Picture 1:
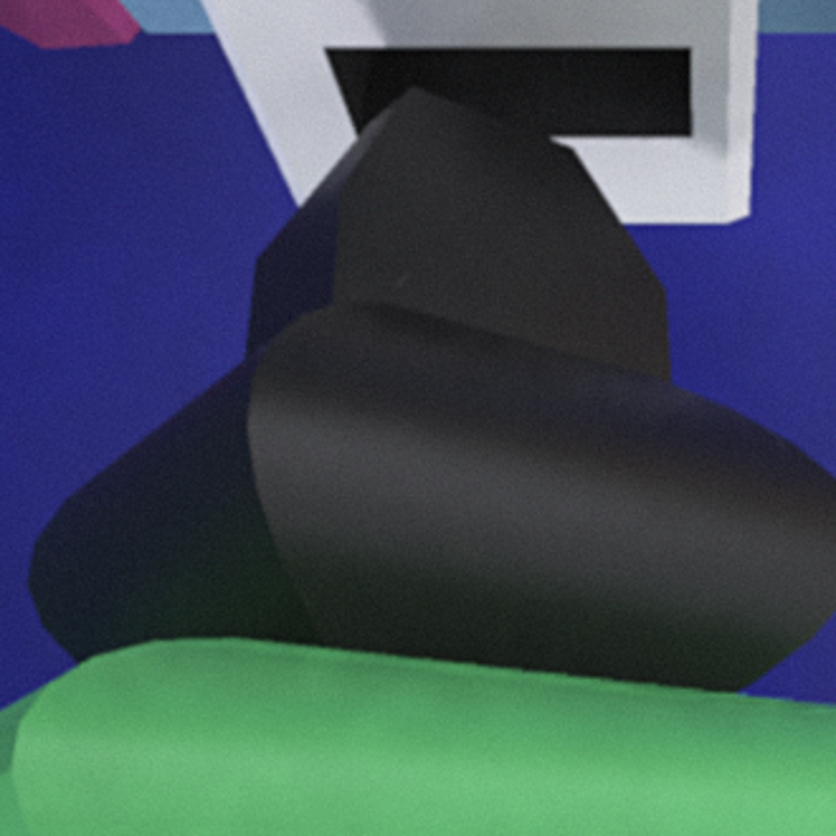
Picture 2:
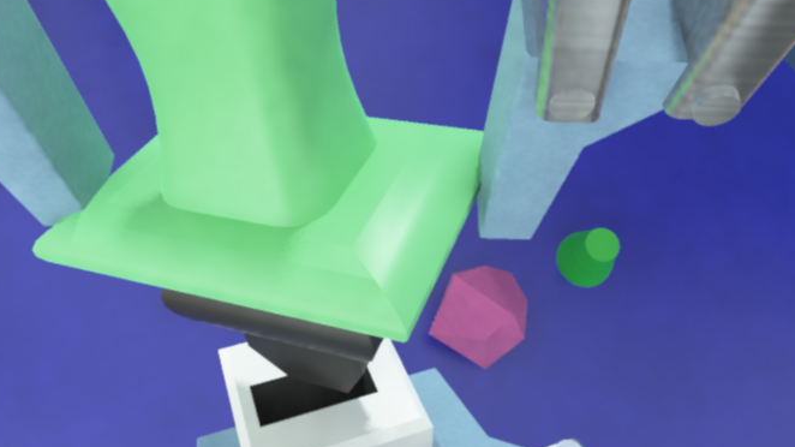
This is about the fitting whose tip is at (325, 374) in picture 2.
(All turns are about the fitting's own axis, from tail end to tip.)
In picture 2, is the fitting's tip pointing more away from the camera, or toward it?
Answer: away
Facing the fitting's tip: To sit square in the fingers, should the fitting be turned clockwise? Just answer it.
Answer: yes
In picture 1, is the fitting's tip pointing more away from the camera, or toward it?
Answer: away
